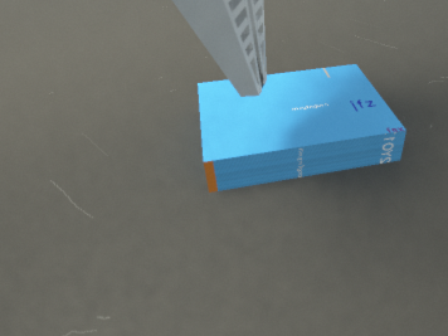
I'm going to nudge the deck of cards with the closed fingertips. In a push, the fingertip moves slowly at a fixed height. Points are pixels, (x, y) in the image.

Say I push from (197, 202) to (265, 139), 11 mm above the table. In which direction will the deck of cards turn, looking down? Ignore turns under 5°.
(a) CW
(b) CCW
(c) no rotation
a
